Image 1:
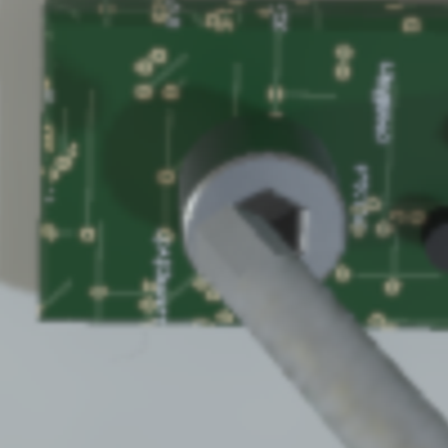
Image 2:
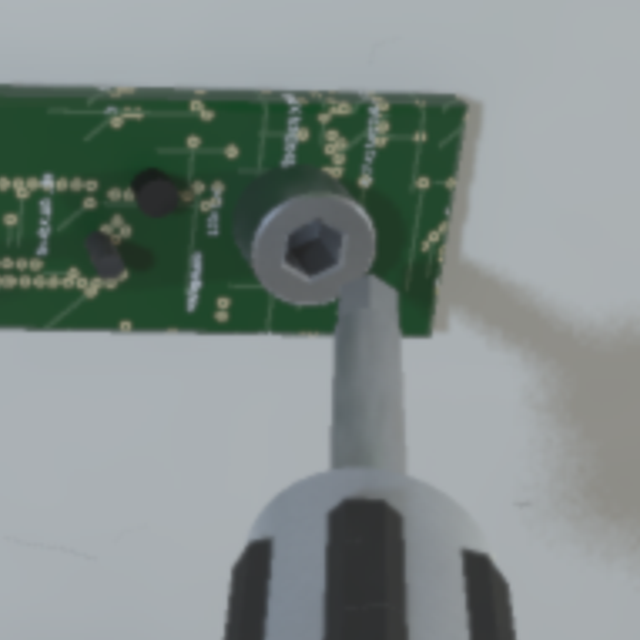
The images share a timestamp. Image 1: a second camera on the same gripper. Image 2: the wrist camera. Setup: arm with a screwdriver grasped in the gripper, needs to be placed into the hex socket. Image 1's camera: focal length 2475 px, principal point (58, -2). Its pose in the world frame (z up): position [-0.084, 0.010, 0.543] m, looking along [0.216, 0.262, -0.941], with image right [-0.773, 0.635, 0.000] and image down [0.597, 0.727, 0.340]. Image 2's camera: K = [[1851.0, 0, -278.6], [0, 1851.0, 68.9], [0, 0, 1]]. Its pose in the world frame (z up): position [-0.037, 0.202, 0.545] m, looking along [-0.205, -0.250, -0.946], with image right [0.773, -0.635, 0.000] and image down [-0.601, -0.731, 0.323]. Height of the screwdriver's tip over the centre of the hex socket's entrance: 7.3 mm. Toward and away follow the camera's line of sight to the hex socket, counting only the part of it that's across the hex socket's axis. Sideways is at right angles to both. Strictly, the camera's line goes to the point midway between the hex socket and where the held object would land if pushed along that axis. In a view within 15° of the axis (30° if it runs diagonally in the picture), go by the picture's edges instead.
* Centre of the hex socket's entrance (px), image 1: (265, 230)
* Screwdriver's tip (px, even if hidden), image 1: (226, 238)
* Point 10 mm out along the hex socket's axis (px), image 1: (275, 283)
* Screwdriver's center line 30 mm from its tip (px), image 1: (382, 420)
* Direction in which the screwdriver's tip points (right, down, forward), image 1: [-0.31, -0.35, 0.88]
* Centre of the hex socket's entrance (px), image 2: (314, 250)
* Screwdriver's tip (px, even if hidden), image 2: (367, 300)
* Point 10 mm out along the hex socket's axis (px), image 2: (342, 288)
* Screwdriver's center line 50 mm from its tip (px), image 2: (368, 528)
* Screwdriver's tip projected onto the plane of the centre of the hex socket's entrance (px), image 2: (346, 272)
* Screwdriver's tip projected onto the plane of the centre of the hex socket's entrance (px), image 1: (220, 201)
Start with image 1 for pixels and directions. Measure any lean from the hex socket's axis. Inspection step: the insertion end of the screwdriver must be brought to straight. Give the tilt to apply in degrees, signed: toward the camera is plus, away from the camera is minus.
-5°
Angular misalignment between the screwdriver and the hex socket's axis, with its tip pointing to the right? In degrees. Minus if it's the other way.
-18
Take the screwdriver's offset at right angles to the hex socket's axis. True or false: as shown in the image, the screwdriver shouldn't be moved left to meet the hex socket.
True
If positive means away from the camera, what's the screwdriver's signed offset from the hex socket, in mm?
-3.4 mm
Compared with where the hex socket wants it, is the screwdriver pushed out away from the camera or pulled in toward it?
Pulled in
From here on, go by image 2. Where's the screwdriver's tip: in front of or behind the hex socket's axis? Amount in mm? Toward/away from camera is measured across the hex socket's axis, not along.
Behind, 4.6 mm
